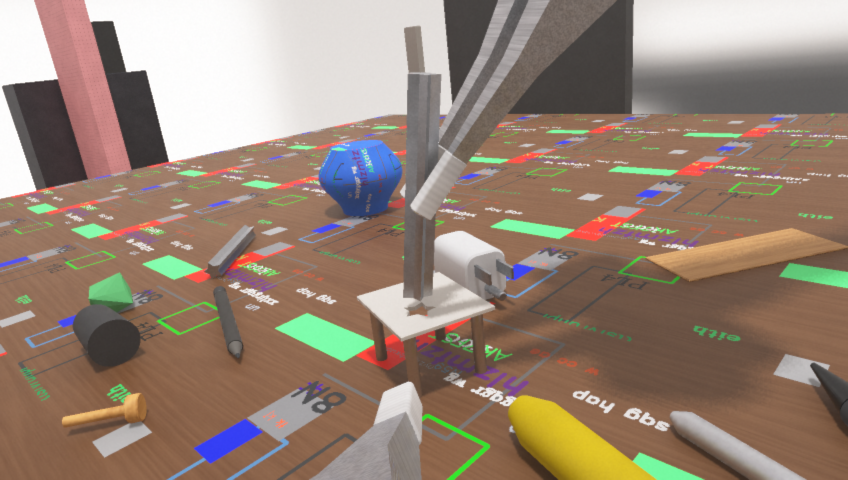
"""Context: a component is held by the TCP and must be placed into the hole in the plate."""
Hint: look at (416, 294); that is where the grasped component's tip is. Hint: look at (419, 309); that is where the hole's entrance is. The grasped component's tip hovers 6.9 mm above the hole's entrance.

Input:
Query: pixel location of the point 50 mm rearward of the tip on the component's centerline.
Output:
(420, 170)

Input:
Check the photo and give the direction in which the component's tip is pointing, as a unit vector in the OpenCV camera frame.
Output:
[-0.03, 0.93, 0.36]

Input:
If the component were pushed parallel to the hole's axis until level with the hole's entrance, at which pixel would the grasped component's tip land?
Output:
(418, 310)

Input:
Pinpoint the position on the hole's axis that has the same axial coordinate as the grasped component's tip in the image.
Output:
(417, 294)

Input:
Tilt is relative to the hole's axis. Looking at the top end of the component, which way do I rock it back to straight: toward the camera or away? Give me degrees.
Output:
Away from the camera, 2°

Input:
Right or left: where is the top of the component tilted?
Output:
right

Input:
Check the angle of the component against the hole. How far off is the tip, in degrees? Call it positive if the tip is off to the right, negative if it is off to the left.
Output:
-8°

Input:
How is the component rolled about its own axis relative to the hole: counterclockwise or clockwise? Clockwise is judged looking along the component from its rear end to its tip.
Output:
Clockwise
